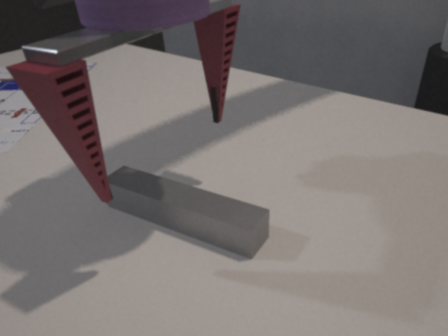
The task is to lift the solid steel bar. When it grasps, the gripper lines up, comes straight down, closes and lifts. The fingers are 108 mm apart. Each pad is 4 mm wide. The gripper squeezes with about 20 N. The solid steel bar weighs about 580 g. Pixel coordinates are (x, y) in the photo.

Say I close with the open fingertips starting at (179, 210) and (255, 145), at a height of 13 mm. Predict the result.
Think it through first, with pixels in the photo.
Way in: a finger hits the solid steel bar at (178, 199).
Answer: A finger hits the solid steel bar on the way in.
